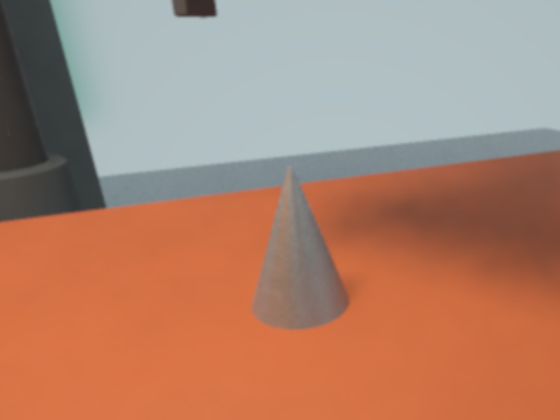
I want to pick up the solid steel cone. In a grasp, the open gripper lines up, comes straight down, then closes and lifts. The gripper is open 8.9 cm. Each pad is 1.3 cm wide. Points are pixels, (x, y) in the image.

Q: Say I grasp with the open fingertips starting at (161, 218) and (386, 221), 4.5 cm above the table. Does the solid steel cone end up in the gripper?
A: No
